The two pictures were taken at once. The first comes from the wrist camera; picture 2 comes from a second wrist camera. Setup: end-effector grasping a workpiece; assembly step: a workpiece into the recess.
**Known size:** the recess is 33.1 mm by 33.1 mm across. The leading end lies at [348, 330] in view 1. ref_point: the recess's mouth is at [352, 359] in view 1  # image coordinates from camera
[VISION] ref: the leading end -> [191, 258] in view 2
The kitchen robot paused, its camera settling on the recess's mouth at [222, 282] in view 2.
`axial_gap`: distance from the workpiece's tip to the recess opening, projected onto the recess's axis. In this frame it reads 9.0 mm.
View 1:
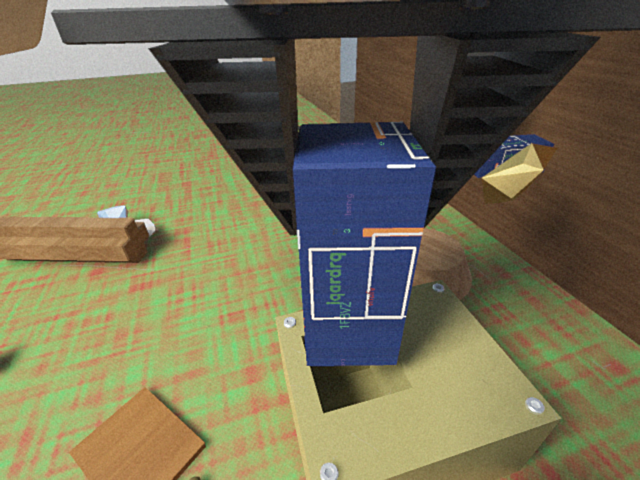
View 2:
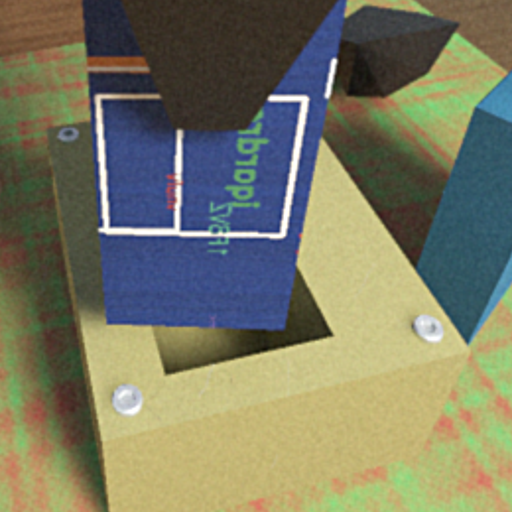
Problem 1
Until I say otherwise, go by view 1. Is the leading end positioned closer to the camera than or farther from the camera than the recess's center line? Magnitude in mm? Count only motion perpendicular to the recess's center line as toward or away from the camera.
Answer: 6 mm farther
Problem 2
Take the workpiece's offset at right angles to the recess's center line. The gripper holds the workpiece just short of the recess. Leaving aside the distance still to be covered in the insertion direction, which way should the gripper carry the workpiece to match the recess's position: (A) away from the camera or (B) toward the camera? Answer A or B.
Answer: B
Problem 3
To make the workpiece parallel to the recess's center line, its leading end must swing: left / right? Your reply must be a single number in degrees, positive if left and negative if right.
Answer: -0.5
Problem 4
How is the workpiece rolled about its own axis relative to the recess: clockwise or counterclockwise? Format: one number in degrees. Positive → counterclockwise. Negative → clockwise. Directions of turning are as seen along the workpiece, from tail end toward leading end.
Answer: -15.4
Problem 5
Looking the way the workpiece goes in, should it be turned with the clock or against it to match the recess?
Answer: Against it
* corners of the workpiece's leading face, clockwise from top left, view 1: [310, 303], [380, 302], [392, 364], [309, 365]
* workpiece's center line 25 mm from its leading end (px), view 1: [350, 283]
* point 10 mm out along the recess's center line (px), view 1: [353, 343]
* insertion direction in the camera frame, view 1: [0.03, 0.82, 0.58]
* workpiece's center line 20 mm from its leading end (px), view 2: [195, 185]
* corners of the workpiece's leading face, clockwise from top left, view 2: [121, 202], [258, 204], [277, 328], [112, 323]
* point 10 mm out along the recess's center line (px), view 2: [224, 250]
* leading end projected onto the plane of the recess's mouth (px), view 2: [190, 287]
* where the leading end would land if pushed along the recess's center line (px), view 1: [347, 345]
